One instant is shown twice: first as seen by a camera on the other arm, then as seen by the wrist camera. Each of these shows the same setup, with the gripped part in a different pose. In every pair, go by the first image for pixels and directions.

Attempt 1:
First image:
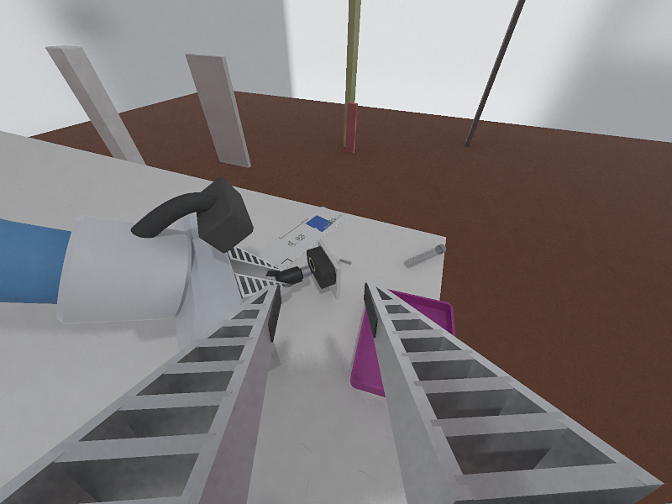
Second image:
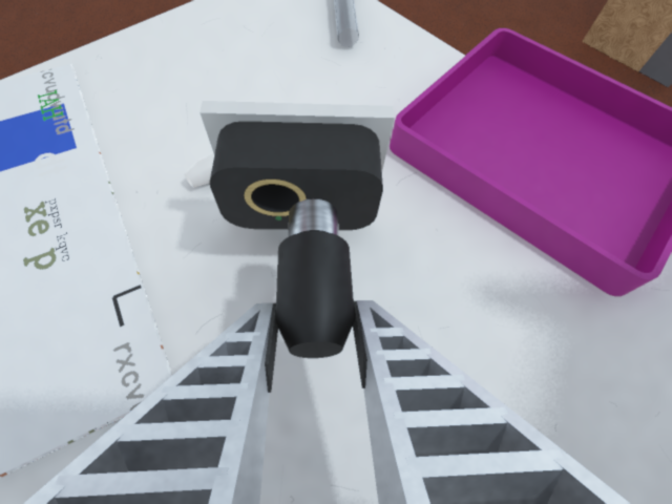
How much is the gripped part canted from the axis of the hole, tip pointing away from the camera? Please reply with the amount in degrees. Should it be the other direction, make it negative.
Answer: 4
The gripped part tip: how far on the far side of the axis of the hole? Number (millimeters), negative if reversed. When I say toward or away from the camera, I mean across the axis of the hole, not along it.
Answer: -10.5
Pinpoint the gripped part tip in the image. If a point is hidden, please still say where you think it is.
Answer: [310, 270]

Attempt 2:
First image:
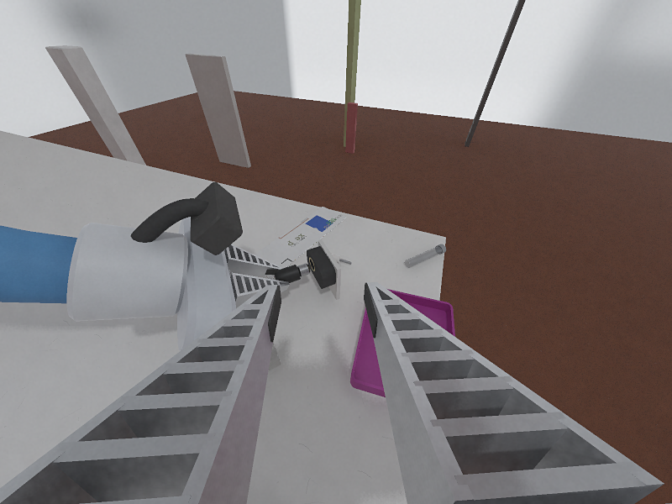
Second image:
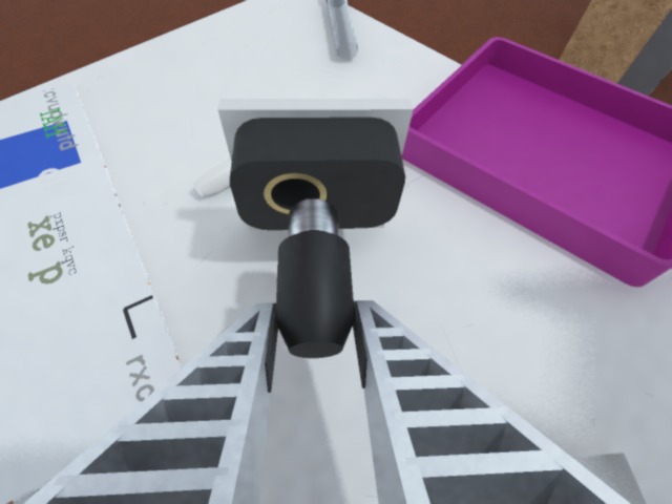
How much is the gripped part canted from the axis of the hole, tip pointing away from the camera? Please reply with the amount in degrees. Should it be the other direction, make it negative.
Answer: 0
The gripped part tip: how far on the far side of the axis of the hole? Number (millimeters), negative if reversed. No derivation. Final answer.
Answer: -4.0
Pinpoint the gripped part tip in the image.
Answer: [308, 268]

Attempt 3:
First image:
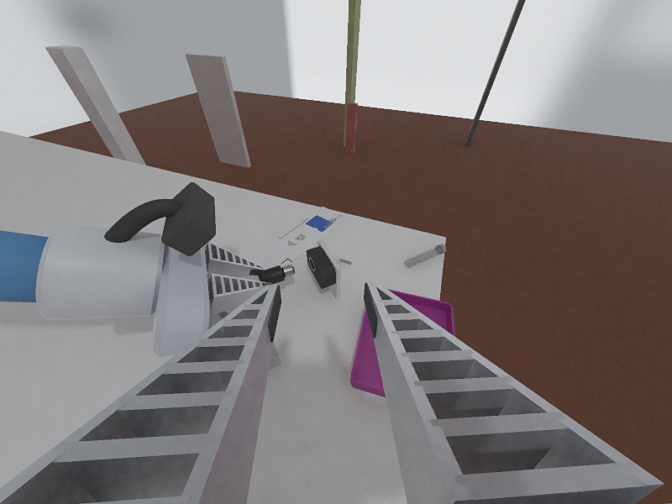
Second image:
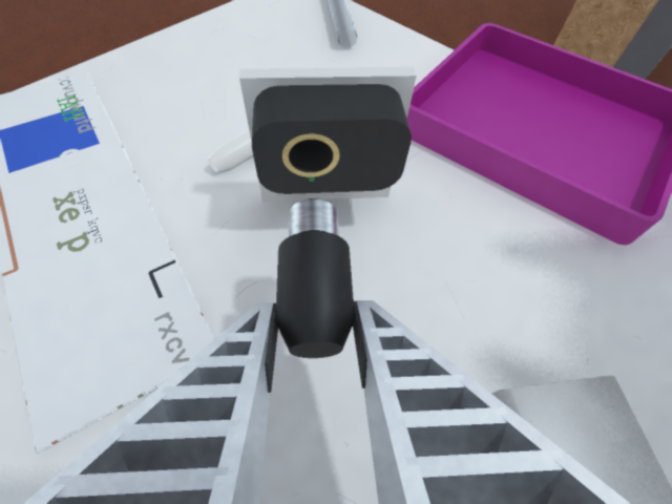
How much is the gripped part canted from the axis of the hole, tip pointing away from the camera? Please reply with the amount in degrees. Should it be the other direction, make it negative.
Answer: -2
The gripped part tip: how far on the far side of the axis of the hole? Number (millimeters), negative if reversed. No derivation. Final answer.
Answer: -1.1
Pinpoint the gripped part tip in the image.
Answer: [293, 269]

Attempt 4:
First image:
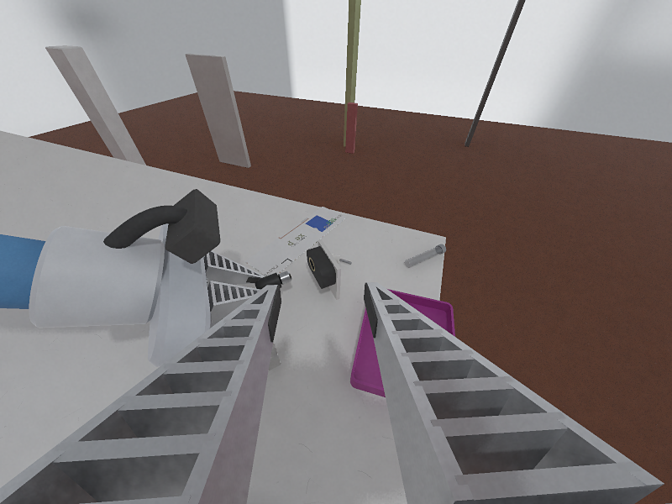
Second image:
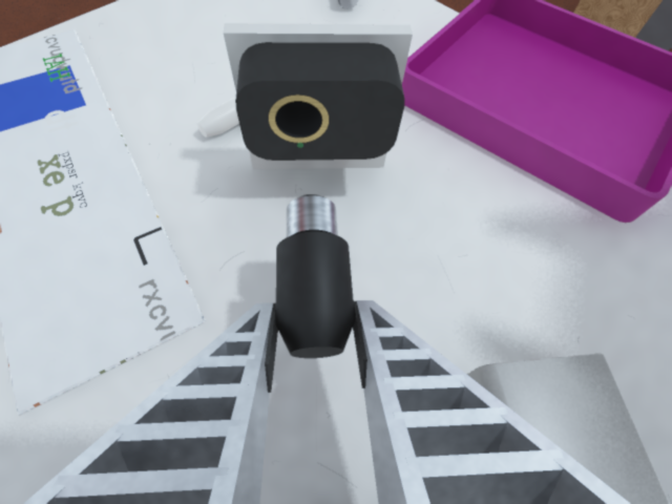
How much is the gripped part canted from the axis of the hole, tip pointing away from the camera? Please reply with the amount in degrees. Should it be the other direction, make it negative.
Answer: -2
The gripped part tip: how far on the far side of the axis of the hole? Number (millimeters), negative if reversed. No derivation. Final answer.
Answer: 0.7
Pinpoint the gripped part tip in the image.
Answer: [290, 275]
